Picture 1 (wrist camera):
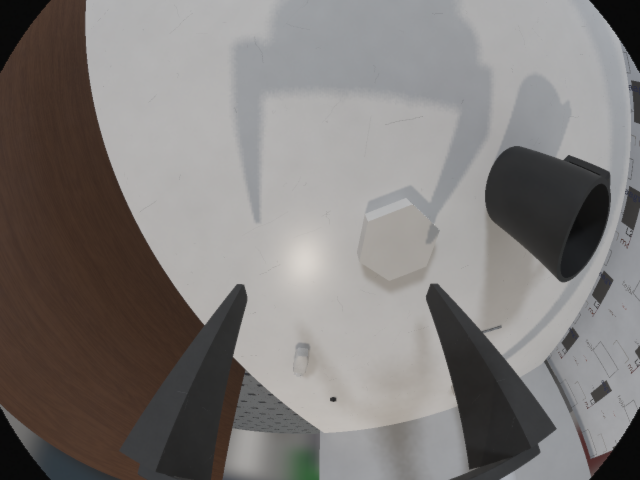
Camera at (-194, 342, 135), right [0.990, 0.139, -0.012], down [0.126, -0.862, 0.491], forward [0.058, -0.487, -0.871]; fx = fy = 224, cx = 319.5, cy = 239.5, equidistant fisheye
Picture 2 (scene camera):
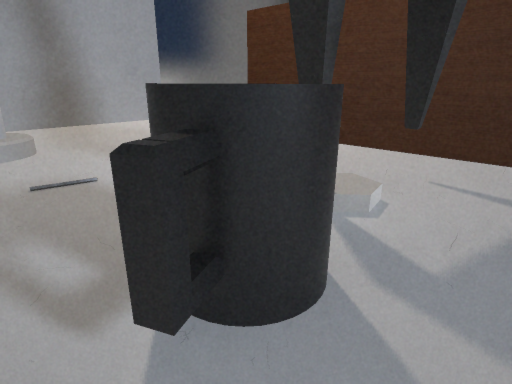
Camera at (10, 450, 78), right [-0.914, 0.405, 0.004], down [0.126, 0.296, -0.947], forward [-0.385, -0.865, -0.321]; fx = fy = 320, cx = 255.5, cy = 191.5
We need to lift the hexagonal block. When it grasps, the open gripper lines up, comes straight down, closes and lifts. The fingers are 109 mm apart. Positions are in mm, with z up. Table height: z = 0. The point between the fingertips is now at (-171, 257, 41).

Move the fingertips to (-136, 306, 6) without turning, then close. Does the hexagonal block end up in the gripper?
No.

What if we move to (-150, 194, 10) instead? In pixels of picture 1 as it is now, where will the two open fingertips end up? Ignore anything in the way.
(285, 322) and (407, 319)

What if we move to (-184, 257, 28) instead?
(233, 273) and (403, 274)

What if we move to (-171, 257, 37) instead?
(247, 286) and (425, 285)

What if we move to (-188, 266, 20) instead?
(230, 255) and (399, 256)
